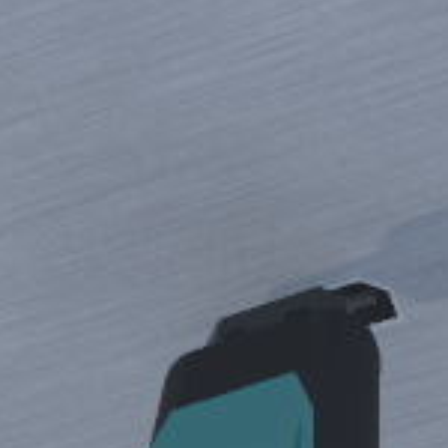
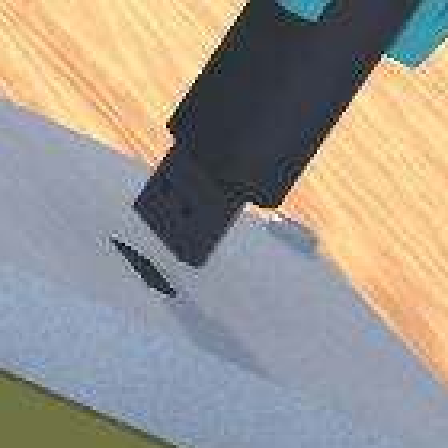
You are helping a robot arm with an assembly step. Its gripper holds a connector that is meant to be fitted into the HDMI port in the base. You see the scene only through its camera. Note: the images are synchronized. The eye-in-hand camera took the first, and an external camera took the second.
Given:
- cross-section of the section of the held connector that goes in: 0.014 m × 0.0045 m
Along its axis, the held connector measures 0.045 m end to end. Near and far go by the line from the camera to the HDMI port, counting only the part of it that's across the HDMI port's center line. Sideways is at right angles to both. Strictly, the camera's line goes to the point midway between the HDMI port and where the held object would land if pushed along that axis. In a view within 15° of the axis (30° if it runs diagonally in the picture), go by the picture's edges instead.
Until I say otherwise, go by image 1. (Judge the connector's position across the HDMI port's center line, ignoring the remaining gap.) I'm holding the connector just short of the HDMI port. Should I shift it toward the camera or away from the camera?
I should shift it away from the camera.
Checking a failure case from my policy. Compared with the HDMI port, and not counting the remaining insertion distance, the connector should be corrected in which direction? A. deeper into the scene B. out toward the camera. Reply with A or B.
A
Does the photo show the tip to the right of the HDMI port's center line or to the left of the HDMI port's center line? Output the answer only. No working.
Left
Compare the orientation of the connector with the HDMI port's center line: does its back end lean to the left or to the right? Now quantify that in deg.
1° left
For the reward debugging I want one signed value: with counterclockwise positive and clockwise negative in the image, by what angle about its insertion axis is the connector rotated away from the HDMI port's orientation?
2°
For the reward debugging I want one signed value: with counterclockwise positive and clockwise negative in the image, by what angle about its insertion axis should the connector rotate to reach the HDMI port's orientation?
-2°
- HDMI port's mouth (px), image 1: (318, 316)
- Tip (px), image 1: (277, 321)
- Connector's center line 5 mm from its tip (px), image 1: (274, 347)
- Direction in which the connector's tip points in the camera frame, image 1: [0.08, -0.35, 0.93]
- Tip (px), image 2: (169, 241)
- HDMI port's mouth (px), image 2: (145, 269)
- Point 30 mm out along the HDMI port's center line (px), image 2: (303, 20)
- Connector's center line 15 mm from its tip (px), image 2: (251, 120)
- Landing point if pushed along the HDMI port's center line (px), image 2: (154, 266)
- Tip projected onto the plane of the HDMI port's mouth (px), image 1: (279, 305)
